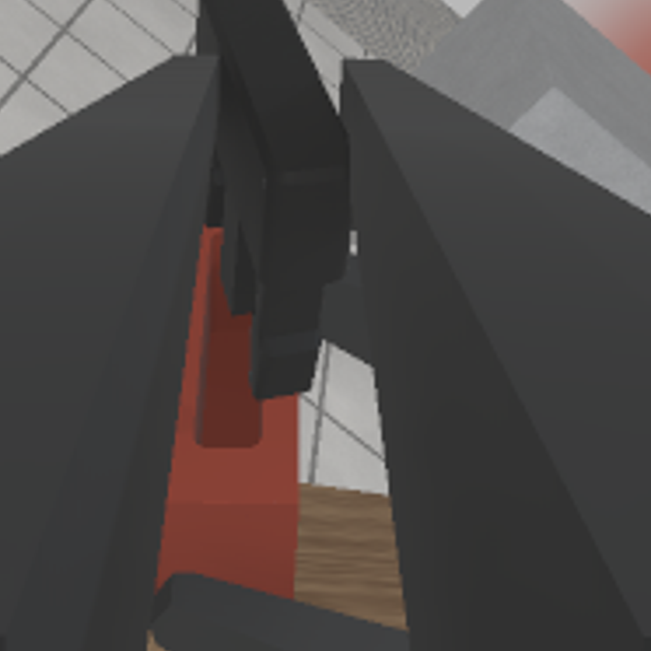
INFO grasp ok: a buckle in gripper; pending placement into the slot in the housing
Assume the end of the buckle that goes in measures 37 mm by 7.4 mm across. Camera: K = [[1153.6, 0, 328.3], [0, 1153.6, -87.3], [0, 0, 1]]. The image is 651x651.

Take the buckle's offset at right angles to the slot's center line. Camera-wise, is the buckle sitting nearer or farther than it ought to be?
nearer

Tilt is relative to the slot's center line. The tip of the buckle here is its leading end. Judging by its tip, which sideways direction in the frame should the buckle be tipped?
Right

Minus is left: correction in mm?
-2.4 mm

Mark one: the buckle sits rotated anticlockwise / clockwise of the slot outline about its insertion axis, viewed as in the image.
anticlockwise

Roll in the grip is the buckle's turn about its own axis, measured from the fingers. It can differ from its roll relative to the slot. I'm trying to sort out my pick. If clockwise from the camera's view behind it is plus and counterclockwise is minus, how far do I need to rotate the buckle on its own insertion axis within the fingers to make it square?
15°

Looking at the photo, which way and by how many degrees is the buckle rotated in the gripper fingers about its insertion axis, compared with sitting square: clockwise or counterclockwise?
counterclockwise, 15°

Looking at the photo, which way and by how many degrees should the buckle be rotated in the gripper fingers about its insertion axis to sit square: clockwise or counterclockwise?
clockwise, 15°
